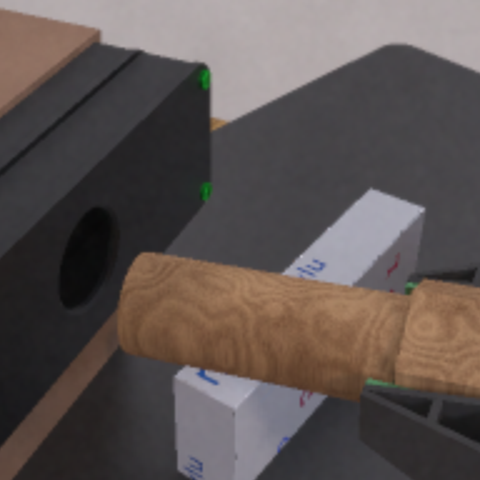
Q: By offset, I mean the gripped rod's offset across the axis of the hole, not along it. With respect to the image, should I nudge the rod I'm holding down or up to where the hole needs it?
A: up
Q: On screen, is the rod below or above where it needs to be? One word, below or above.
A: below
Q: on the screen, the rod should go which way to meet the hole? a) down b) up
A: b
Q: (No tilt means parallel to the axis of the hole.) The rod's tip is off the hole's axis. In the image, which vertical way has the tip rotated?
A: Down
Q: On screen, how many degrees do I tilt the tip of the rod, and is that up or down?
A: 6.8°, up
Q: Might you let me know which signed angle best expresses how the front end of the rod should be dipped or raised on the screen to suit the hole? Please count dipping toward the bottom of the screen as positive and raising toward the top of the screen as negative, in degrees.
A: -6.8°
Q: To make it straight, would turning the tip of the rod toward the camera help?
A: No
